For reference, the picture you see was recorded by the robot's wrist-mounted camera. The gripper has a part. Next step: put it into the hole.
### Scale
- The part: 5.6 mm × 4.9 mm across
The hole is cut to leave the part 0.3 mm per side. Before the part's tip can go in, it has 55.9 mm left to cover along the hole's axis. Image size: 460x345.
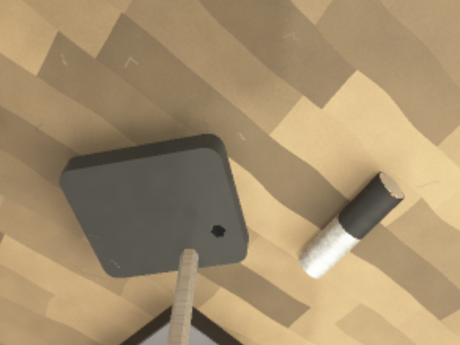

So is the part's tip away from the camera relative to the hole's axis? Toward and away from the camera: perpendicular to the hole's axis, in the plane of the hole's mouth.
No
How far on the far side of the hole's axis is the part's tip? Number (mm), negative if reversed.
-29
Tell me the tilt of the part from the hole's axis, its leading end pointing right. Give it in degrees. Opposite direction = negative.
-3
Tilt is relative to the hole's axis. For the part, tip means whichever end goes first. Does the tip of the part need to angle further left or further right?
Further right
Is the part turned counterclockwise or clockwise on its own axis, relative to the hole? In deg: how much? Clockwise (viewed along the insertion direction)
Unclear from this view: somewhere between 28° clockwise and 5° counterclockwise. I'd look again from closer, or from another side.
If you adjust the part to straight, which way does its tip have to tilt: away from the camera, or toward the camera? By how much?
Toward the camera, 2 degrees
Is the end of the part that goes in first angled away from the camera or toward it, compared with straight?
away
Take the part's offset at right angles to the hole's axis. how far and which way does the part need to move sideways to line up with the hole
8 mm right
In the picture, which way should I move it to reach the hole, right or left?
right
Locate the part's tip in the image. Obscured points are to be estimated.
[189, 254]
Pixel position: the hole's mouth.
[218, 231]
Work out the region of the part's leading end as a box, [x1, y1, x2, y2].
[181, 248, 198, 261]
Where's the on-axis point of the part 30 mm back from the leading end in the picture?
[180, 319]
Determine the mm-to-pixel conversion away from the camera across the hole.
2.0
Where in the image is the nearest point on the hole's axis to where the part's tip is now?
[200, 324]
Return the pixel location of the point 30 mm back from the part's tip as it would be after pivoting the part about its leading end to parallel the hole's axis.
[174, 321]
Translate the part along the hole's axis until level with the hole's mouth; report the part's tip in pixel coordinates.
[210, 163]
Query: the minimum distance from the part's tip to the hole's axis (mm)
30 mm
